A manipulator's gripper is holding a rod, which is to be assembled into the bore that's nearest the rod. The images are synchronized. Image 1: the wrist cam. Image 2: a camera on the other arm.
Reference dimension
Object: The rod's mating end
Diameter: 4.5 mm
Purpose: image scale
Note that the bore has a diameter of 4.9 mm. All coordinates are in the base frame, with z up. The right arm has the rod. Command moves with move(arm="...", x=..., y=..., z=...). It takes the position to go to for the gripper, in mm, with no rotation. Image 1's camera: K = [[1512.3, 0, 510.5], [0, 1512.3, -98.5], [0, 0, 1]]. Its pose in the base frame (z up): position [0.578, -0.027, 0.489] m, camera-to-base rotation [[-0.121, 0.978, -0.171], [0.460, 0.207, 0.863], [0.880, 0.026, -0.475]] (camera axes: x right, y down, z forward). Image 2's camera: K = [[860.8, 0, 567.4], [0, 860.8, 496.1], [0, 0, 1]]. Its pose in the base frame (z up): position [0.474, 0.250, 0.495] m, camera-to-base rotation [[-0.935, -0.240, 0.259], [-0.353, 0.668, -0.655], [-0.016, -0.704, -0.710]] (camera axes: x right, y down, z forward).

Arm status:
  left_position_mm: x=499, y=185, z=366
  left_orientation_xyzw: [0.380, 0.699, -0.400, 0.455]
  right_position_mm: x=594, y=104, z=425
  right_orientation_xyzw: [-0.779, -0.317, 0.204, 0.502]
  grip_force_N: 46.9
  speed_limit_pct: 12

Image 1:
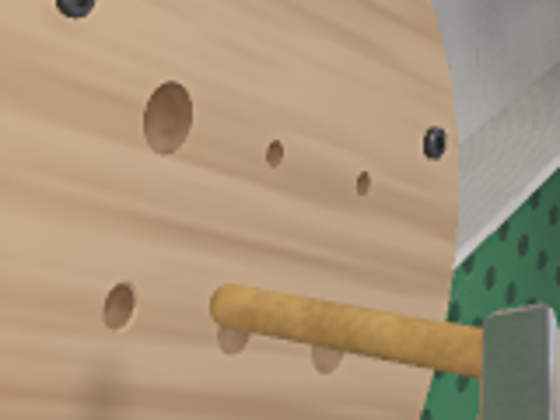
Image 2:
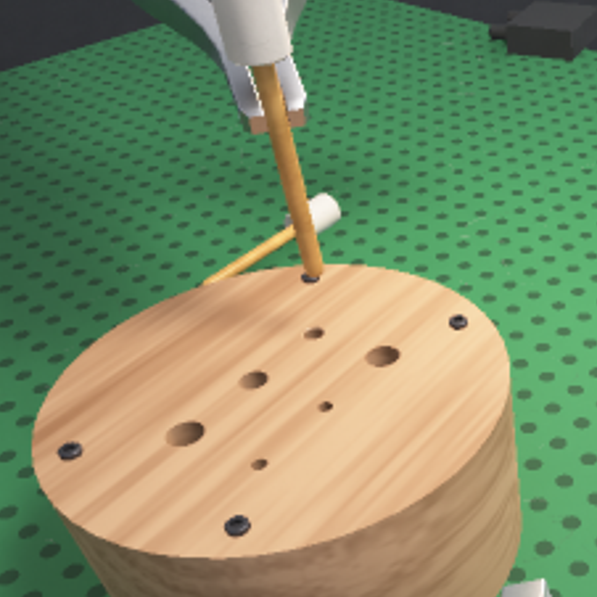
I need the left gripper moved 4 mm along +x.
move(arm="left", x=503, y=185, z=366)
